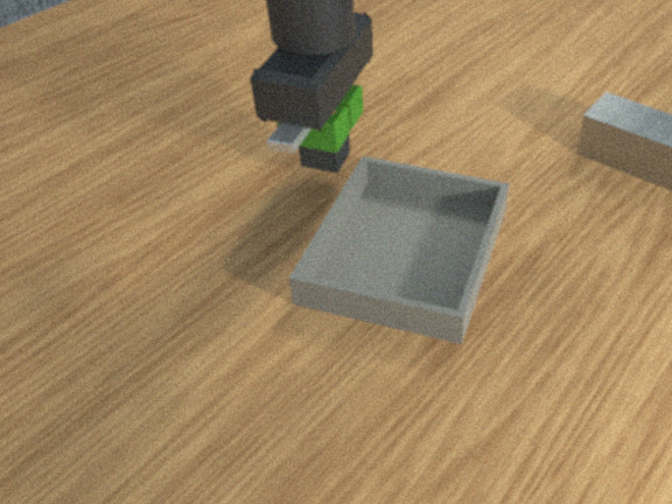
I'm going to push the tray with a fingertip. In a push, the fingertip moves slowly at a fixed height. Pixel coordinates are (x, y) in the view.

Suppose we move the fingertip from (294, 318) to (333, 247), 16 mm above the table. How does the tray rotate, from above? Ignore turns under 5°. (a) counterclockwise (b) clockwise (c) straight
b

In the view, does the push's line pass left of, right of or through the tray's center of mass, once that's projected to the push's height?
Left of it

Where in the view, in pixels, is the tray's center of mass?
(407, 245)

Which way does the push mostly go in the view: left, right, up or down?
up
